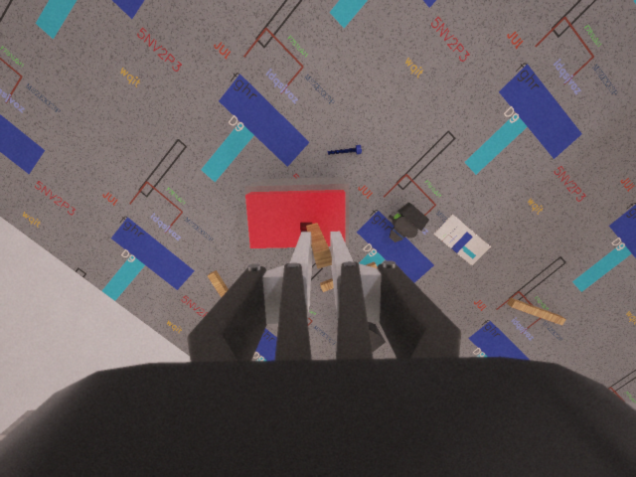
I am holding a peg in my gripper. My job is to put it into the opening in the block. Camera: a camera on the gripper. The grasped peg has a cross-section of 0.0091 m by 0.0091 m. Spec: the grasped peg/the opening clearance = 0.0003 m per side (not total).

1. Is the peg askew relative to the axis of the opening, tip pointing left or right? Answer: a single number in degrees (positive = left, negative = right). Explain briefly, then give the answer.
Tip at x=313, y=229
50 mm back along its center line: x=319, y=248
If it were straight, that would be at x=311, y=249
The difference has a component of 8.2 px right
At about 1.68 px/mm, that's 8.2 / 1.68 = 4.9 mm
Its tail end leans asin(4.9 / 50) = 6° that way, so its tip points left
=> +6
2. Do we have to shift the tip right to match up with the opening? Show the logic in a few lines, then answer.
Tip at x=313, y=229, opening at x=306, y=228
Gap along the axis ≈ 3.8 mm
Pushed straight in, it lands at x=313, y=228
Its miss has a component of 6.8 px right
Scale that way ≈ 1.29 px/mm
Offset = 6.8 / 1.29 = 5.3 mm
=> No
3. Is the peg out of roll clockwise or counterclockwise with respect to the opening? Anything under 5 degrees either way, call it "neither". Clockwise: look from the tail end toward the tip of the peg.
Counterclockwise
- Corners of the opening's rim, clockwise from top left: x=300, y=222, x=312, y=221, x=312, y=234, x=300, y=234
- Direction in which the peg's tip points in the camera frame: [-0.09, -0.25, 0.96]
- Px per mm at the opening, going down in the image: 1.3
